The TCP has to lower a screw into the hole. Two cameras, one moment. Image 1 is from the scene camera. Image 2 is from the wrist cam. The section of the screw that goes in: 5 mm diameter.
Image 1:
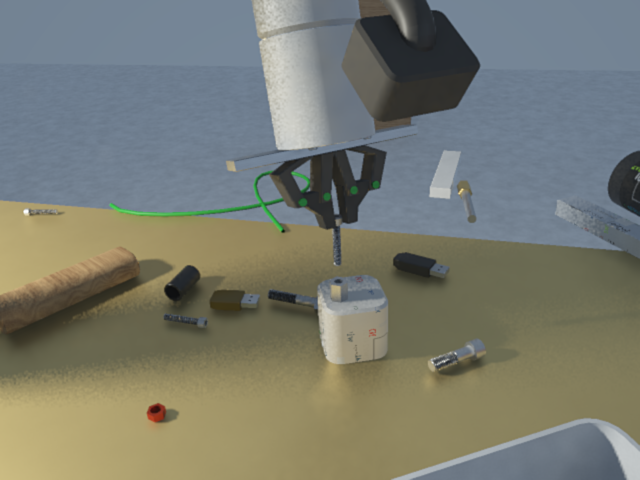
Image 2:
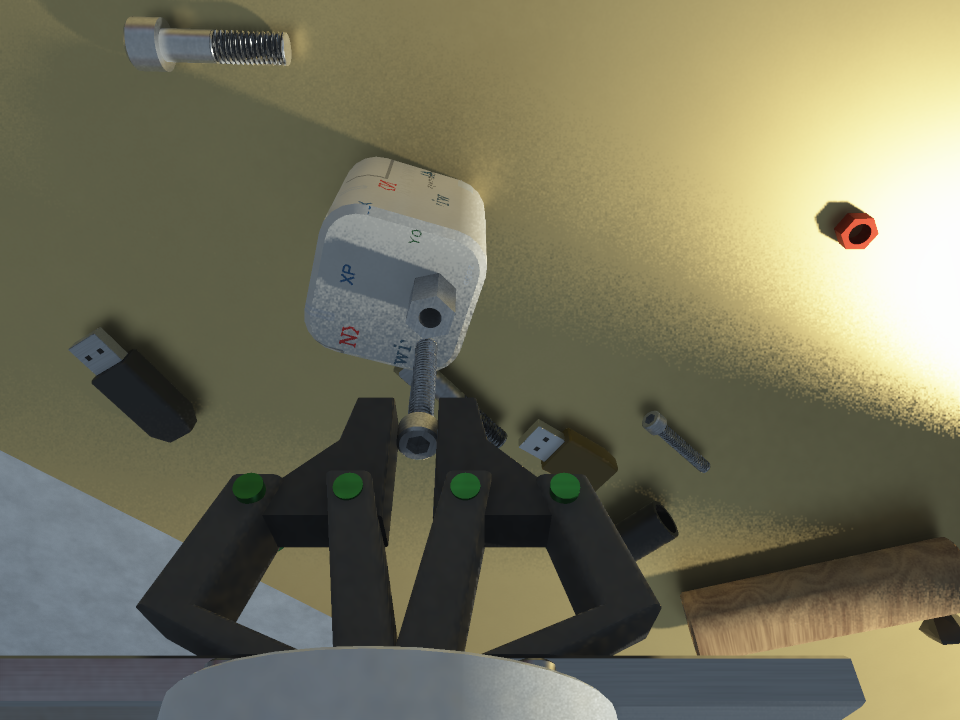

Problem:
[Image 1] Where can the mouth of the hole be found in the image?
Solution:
(338, 281)

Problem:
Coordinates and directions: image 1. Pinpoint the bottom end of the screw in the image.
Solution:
(337, 264)

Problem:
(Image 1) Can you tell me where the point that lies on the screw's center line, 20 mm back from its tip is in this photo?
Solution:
(336, 235)

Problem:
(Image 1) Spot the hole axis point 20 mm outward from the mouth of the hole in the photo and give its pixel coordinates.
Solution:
(337, 253)

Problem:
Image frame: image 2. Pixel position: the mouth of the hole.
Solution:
(430, 318)

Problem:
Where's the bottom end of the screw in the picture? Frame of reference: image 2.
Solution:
(426, 346)

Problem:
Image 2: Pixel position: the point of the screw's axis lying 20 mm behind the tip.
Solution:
(421, 400)

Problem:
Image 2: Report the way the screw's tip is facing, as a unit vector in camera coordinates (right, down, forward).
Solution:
[-0.02, -0.54, 0.84]

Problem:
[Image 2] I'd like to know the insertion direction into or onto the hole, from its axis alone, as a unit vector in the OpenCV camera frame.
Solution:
[-0.01, -0.54, 0.84]

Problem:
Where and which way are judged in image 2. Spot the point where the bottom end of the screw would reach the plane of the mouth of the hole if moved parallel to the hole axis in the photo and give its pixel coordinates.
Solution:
(429, 318)

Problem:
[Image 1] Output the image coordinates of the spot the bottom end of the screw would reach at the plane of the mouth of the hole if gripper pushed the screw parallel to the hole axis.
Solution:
(338, 281)
